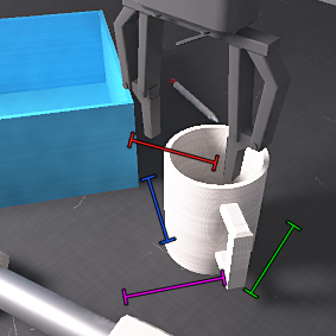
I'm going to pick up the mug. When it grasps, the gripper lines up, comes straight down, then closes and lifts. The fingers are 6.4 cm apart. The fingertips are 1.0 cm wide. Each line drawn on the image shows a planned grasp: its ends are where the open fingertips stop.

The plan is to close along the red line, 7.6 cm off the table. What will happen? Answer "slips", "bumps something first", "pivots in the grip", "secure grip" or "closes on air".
secure grip
